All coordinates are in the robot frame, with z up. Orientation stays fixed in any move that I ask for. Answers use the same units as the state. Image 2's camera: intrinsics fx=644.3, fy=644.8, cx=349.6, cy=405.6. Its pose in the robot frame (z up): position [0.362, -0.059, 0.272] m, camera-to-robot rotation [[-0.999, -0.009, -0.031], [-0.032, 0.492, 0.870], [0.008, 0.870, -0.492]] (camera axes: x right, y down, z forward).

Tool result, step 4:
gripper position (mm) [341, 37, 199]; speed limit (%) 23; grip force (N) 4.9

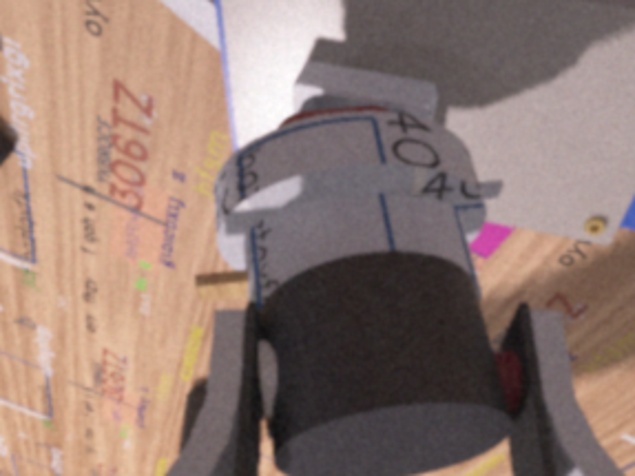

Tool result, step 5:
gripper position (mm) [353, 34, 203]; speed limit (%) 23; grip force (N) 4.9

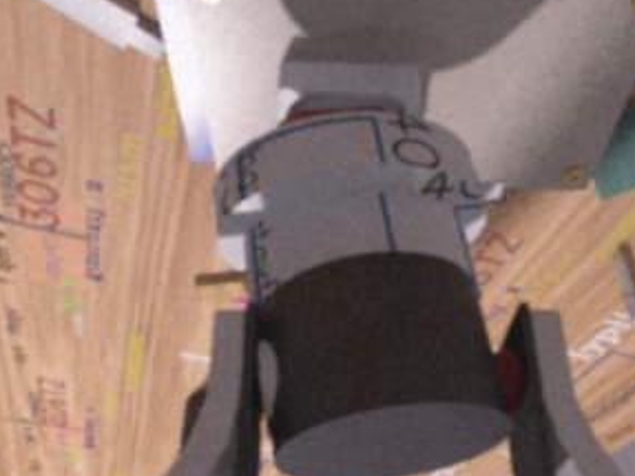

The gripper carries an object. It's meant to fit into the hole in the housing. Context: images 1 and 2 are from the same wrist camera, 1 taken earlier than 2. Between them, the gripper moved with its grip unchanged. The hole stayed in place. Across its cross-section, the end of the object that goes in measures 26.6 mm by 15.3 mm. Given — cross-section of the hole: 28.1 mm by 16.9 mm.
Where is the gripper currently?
[353, 34, 203]
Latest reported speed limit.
23%
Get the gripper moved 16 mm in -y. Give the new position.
[353, 18, 203]
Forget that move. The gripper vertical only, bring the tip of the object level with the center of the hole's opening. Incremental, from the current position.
[0, 0, -10]
